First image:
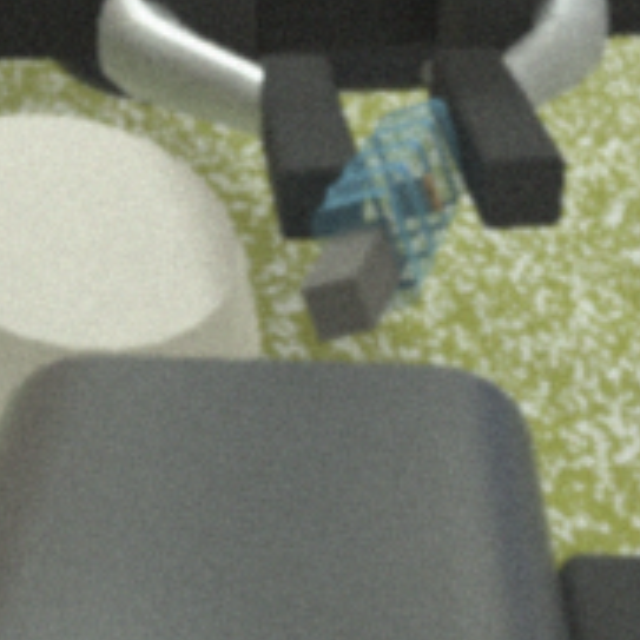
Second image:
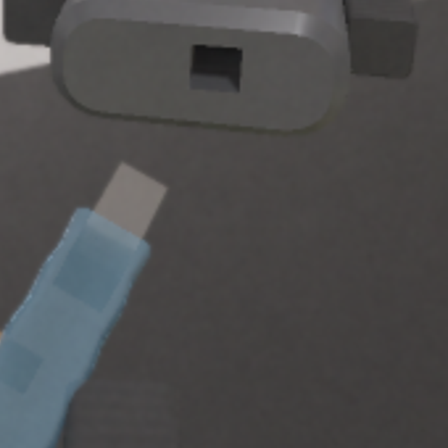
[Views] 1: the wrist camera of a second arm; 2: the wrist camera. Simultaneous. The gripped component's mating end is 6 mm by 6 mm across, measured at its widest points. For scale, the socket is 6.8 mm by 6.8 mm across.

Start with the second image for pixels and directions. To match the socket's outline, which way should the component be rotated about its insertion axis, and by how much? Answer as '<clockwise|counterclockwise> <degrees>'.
counterclockwise 21

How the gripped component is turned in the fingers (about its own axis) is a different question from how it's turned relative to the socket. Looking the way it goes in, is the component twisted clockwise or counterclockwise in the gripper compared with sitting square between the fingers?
It's twisted clockwise in the gripper.

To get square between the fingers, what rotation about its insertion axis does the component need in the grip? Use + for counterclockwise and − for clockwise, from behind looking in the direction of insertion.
19°

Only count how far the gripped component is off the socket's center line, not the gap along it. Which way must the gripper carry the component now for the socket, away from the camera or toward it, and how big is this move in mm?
Toward the camera, 4.2 mm.

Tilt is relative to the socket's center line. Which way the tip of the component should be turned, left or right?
It should be turned to the left.

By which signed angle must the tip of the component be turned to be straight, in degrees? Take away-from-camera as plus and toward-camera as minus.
+6°

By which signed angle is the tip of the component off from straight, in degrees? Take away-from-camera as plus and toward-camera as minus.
-6°

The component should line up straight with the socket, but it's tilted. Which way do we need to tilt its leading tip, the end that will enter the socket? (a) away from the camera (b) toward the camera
a

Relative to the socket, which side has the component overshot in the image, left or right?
Left
